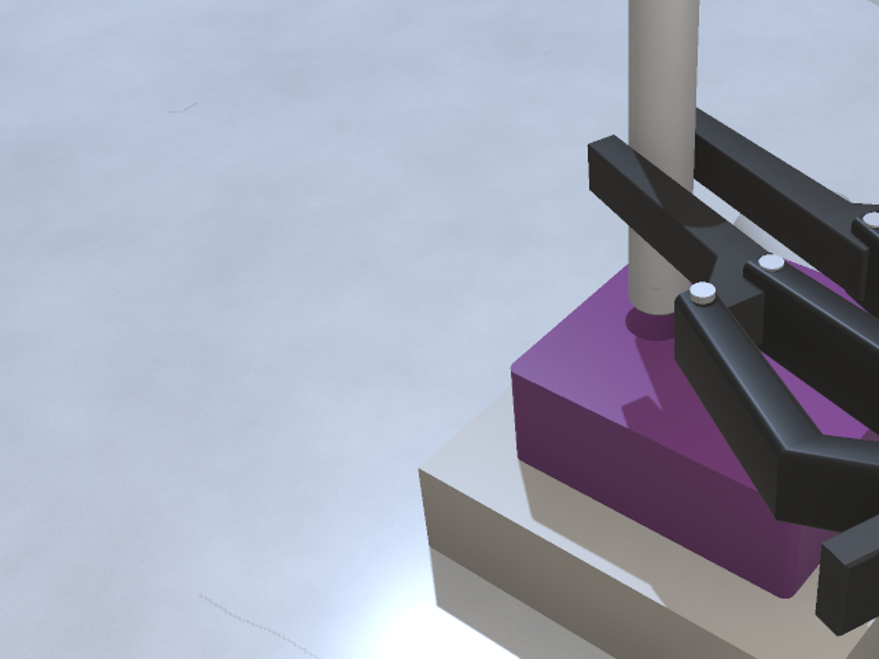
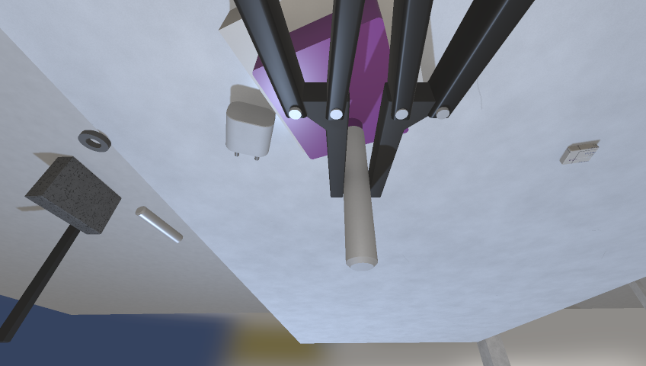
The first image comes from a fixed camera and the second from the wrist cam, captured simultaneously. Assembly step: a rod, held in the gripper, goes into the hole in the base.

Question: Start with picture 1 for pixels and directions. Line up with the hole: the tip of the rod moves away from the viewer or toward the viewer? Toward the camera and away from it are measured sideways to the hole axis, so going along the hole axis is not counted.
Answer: away
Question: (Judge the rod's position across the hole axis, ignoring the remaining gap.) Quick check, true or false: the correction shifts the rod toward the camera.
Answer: False
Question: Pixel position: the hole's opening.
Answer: x=656, y=320
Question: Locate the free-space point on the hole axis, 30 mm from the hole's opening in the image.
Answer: x=657, y=217
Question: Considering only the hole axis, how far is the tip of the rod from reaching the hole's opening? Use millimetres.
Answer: 6.9 mm
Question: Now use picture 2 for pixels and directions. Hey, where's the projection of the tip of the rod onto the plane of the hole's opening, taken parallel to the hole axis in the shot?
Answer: x=352, y=125
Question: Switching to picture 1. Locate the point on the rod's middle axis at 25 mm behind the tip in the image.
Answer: x=660, y=214
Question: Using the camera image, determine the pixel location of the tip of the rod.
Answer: x=658, y=302
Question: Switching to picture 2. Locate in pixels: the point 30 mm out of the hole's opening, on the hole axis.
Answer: x=353, y=161
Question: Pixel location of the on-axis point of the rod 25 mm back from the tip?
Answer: x=354, y=161
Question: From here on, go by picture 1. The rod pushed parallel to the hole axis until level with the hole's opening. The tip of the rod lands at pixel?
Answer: x=658, y=324
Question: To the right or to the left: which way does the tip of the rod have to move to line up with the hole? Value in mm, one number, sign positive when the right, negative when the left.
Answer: -0.5
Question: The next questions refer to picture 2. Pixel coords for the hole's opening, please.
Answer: x=351, y=127
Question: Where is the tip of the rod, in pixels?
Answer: x=352, y=132
